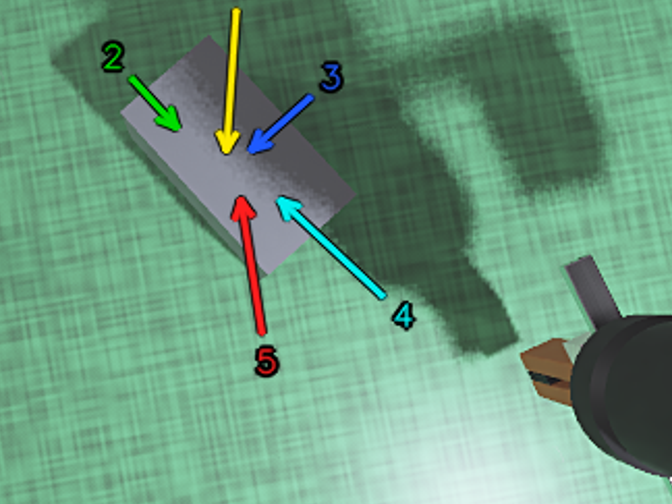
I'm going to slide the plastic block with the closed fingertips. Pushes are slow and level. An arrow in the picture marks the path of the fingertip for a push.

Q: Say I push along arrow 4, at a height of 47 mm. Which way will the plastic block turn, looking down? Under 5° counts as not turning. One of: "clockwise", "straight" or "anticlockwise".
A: straight
